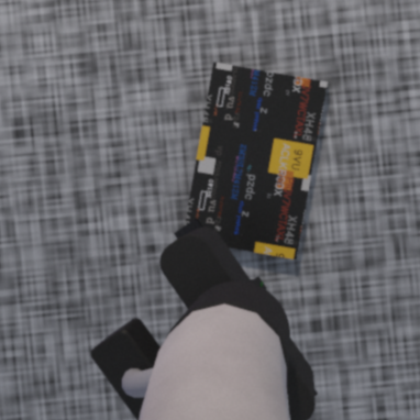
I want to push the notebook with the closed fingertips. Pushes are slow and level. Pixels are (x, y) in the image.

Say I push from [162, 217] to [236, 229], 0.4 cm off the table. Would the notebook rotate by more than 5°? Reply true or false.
true
